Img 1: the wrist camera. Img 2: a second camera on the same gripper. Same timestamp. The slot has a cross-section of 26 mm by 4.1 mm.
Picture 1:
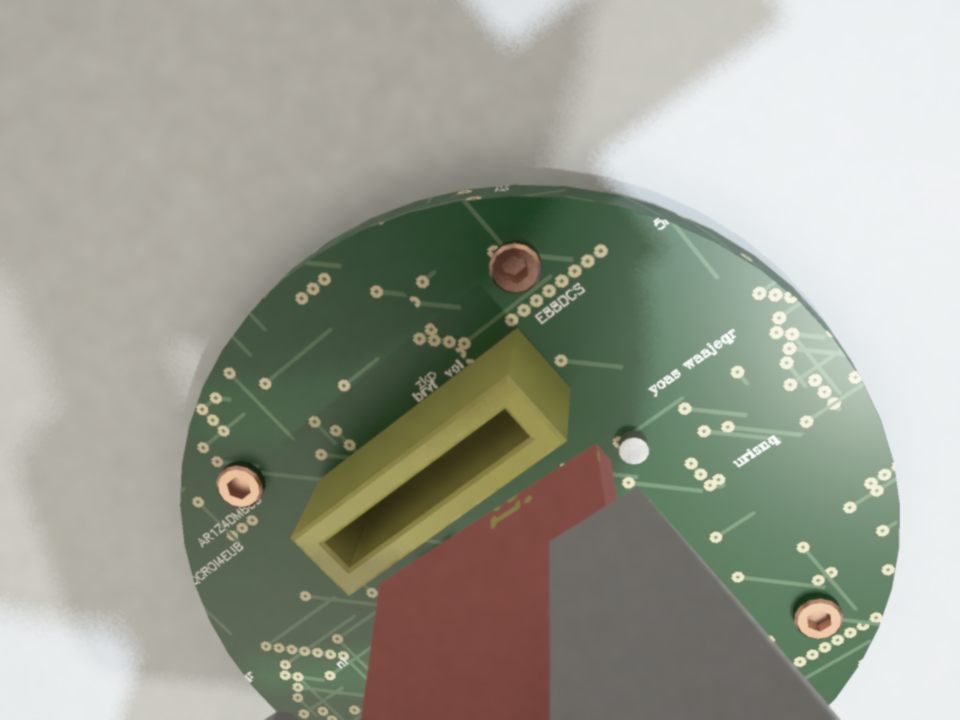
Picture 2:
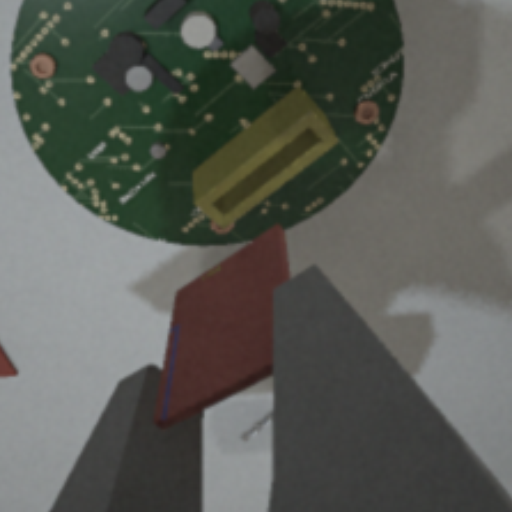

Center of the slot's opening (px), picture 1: (423, 492)
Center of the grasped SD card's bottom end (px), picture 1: (491, 522)
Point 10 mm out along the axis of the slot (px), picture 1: (408, 543)
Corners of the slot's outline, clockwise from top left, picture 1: (323, 544), (504, 409), (530, 438), (348, 569)
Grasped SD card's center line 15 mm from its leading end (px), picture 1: (491, 641)
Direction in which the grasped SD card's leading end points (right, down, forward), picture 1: [0.01, -0.47, 0.88]
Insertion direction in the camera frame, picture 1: [0.10, -0.38, 0.92]
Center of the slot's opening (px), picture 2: (265, 174)
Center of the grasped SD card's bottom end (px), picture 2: (228, 262)
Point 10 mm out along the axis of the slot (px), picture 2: (271, 201)
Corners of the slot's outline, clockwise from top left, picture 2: (211, 205), (309, 128), (321, 141), (224, 216)
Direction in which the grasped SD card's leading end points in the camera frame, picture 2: [0.01, -0.47, 0.88]
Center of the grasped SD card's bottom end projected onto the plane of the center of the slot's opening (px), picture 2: (222, 207)
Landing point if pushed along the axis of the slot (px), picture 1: (507, 432)

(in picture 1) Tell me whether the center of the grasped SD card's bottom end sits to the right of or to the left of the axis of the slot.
Right

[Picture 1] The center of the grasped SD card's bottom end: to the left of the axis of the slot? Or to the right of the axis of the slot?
Right

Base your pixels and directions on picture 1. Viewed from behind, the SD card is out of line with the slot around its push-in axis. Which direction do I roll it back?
Counterclockwise

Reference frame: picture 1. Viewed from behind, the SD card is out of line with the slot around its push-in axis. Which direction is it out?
Clockwise

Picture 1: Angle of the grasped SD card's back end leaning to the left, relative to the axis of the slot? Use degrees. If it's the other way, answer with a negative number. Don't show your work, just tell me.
-6

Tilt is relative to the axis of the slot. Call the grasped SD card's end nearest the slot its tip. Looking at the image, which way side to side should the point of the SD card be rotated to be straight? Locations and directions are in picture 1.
Right

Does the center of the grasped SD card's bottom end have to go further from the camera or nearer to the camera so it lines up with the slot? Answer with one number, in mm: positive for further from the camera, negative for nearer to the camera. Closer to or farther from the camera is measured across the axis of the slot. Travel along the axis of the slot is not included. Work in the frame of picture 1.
9

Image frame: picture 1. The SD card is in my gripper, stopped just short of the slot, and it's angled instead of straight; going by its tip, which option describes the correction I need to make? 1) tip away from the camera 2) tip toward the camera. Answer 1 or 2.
1

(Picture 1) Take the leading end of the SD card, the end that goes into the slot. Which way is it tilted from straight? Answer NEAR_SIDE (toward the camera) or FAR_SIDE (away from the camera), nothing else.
NEAR_SIDE
